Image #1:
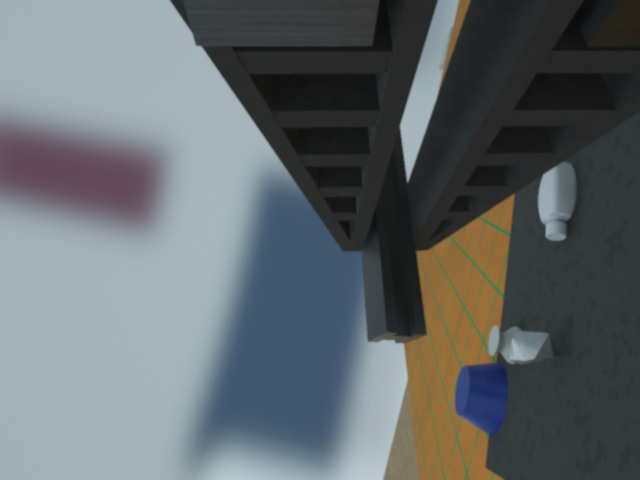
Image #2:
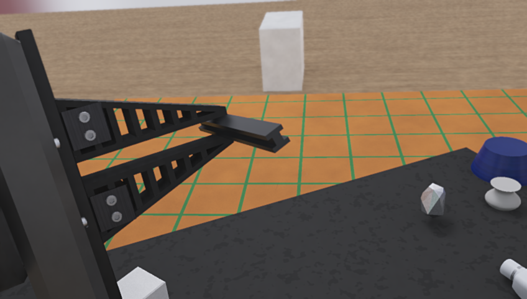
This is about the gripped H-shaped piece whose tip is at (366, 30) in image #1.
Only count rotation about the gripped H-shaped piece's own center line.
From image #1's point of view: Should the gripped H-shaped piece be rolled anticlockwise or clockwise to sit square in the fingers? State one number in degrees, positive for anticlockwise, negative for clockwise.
18

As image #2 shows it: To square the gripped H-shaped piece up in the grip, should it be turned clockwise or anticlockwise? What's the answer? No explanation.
Clockwise

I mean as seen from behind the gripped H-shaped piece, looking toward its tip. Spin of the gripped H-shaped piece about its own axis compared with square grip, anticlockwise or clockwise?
Clockwise
